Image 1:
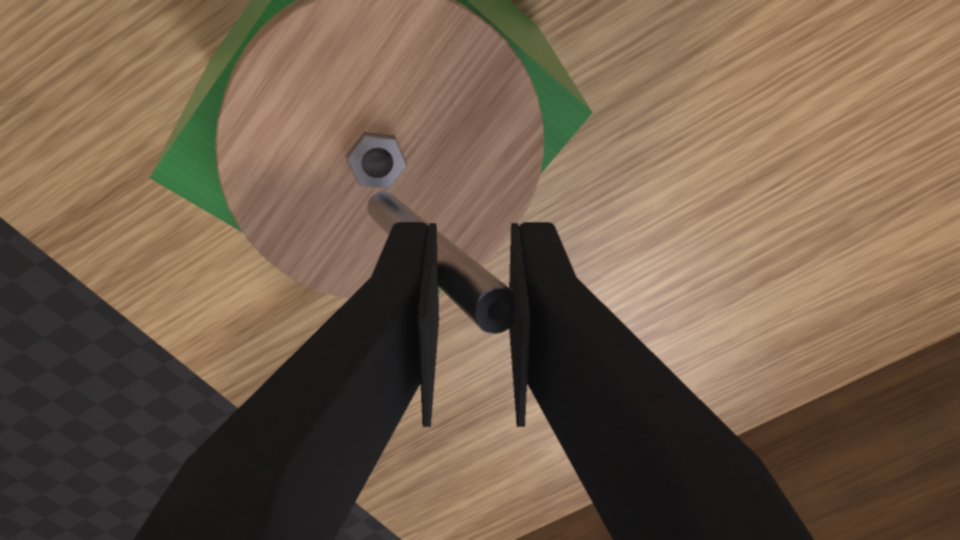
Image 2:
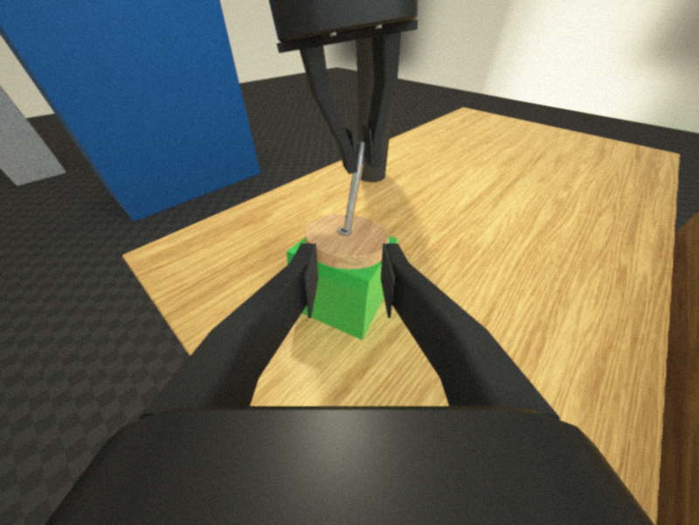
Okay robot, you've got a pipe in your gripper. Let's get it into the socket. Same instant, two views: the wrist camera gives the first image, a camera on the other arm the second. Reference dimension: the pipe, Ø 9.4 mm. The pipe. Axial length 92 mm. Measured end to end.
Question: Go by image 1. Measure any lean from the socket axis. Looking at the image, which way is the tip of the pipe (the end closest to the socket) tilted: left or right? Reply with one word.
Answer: left
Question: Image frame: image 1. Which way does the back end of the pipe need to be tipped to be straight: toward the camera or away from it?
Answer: The back end needs to be tipped away from the camera.
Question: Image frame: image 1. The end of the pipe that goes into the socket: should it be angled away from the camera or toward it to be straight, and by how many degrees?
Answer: Toward the camera, 7.6°
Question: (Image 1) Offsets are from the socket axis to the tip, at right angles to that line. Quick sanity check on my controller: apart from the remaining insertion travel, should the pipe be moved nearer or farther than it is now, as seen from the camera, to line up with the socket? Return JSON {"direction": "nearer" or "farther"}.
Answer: {"direction": "nearer"}
